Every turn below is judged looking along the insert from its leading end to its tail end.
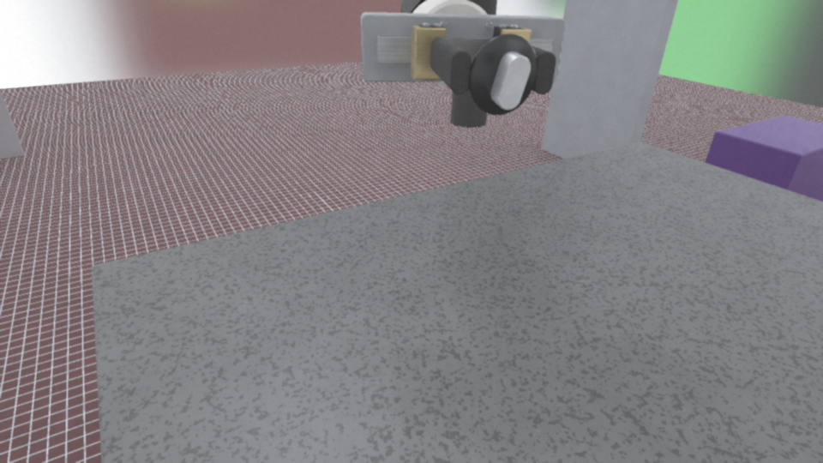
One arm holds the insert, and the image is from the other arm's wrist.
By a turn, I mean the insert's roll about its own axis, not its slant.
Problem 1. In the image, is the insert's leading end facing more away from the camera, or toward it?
toward
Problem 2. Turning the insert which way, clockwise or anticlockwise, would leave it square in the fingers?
anticlockwise
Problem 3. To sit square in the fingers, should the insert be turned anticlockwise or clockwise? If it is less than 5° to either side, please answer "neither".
anticlockwise
